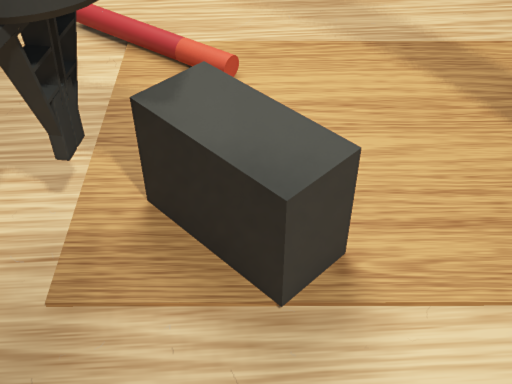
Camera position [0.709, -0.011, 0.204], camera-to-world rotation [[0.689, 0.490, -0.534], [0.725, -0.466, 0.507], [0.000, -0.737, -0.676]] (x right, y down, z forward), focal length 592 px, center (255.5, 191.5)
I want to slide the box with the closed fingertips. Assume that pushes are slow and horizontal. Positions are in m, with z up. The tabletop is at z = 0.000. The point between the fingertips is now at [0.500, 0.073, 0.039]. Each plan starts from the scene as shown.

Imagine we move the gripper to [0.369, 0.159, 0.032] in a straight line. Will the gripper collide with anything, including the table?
No.

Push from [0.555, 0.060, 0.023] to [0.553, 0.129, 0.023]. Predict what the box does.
It slides, and turns clockwise by about 45° (seen from above).

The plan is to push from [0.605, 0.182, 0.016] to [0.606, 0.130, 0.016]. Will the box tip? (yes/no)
no

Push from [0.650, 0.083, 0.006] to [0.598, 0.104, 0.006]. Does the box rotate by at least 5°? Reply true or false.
false
